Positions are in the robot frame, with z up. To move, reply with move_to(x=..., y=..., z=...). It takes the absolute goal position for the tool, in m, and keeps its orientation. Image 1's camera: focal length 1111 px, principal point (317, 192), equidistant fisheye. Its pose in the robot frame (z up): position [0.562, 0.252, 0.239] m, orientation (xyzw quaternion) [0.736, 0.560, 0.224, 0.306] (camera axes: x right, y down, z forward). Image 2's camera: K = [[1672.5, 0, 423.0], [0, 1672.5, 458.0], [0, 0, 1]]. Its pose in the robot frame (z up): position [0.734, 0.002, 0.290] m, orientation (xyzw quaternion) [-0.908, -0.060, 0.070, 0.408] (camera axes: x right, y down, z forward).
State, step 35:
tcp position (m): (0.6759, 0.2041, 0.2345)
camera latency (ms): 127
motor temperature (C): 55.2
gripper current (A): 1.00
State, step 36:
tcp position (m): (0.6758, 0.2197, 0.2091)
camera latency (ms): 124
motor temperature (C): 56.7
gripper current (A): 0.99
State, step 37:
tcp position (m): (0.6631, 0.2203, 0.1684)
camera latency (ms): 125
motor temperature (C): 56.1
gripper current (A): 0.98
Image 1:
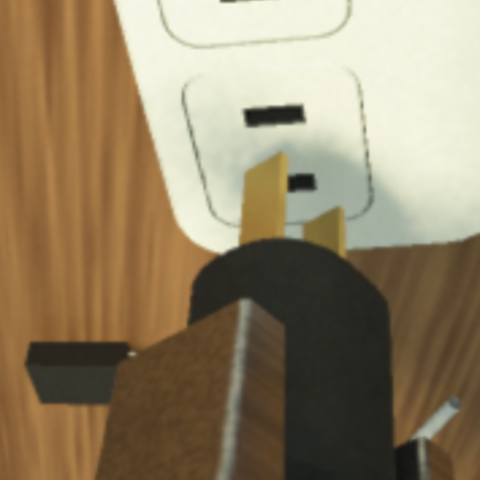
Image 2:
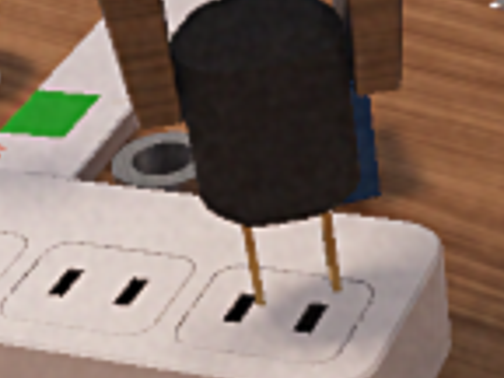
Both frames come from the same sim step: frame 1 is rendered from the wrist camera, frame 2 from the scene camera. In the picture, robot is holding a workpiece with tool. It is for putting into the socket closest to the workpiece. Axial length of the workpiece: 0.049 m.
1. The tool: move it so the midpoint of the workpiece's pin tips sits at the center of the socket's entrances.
move_to(x=0.6591, y=0.2192, z=0.1644)

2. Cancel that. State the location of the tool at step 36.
(0.6758, 0.2197, 0.2091)
